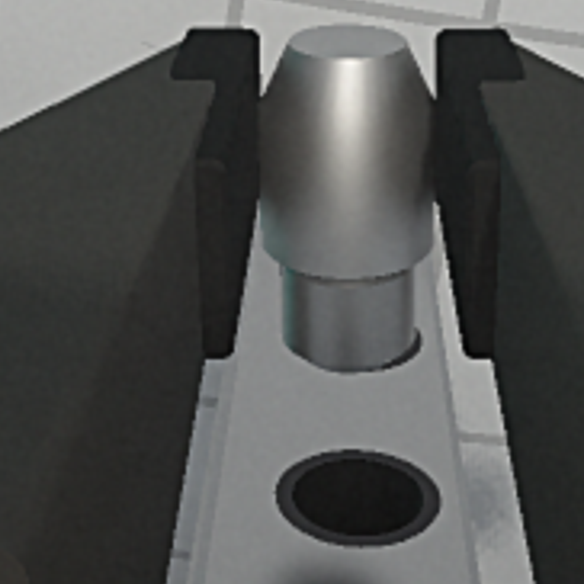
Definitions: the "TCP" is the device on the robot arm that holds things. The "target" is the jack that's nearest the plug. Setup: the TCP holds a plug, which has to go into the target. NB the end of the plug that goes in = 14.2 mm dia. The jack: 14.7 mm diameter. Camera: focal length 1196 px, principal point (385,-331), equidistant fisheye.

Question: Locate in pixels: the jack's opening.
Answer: (358,496)
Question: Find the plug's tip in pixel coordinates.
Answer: (348,349)
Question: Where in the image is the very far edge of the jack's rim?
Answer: (360,459)
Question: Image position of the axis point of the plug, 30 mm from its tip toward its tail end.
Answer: (347,97)
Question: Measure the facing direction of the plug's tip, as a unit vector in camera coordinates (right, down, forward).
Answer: [-0.01, 1.00, -0.01]
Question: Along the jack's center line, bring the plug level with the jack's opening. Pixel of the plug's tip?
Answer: (339,481)
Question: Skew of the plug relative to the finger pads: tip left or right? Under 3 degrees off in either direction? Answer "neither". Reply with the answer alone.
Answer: neither
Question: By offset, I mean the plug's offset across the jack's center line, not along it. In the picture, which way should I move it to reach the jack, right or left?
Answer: right
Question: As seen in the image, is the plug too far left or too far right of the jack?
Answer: Too far left
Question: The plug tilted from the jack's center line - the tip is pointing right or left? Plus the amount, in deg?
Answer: Right, 3 degrees
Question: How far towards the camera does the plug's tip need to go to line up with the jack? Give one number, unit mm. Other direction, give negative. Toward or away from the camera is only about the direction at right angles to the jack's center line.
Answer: 2.6
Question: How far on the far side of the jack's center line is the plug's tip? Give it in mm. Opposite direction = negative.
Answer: 2.6
